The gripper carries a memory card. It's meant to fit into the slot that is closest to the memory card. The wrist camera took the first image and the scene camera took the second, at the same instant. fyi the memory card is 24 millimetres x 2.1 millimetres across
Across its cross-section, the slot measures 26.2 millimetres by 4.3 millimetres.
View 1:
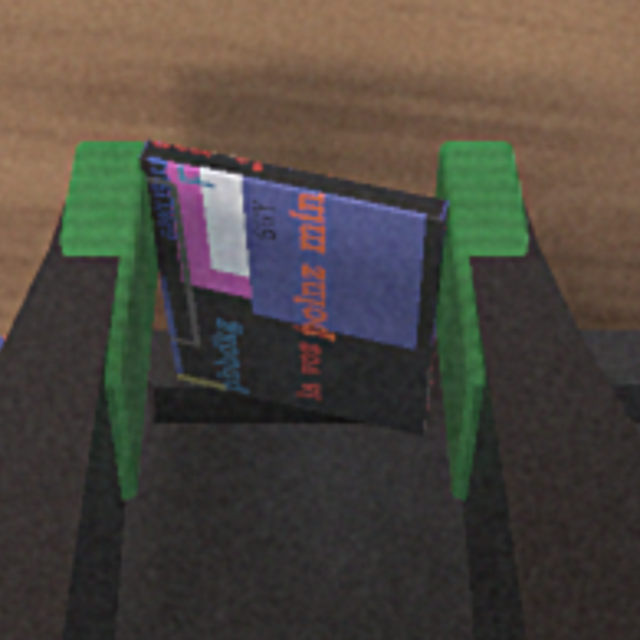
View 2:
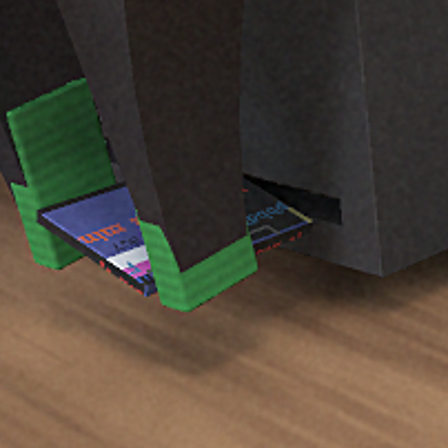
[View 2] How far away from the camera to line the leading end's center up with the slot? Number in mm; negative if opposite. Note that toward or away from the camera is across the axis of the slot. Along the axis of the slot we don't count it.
-0.5
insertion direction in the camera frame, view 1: [0.00, 0.61, 0.79]
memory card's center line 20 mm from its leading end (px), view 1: (295, 272)
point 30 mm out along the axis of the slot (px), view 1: (286, 196)
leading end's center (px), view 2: (259, 192)
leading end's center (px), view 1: (301, 399)
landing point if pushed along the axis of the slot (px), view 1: (301, 416)
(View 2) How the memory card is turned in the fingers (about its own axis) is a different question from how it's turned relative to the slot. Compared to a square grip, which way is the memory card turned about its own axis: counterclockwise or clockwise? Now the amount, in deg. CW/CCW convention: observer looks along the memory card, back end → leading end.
16° clockwise
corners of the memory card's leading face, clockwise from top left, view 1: (185, 361), (427, 418), (422, 437), (177, 379)
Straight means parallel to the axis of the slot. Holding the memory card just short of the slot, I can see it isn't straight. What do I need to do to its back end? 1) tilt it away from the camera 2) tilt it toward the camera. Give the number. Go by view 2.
1
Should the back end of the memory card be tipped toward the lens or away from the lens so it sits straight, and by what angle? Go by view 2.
Away from the lens, 2°
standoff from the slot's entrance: 3.0 mm
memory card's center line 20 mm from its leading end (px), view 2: (156, 229)
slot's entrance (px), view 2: (280, 198)
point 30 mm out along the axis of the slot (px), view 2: (122, 258)
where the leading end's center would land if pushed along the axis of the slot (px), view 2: (274, 187)
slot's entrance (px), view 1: (287, 401)
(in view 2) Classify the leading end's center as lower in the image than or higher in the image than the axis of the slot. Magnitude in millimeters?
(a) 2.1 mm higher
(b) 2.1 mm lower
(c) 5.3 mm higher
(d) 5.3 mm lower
a
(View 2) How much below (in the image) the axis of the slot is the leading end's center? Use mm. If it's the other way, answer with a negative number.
-2.1
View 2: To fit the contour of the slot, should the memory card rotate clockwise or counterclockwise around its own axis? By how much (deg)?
16° counterclockwise
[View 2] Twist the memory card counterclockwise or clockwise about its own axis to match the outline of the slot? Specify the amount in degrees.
16° counterclockwise
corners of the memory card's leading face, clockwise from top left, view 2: (207, 154), (314, 220), (312, 232), (206, 165)
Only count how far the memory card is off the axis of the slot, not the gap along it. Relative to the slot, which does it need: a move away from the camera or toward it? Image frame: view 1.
away
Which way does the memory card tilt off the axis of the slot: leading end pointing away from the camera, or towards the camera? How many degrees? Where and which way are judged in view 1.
1° away
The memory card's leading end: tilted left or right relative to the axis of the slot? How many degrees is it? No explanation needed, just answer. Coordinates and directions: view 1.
2° right
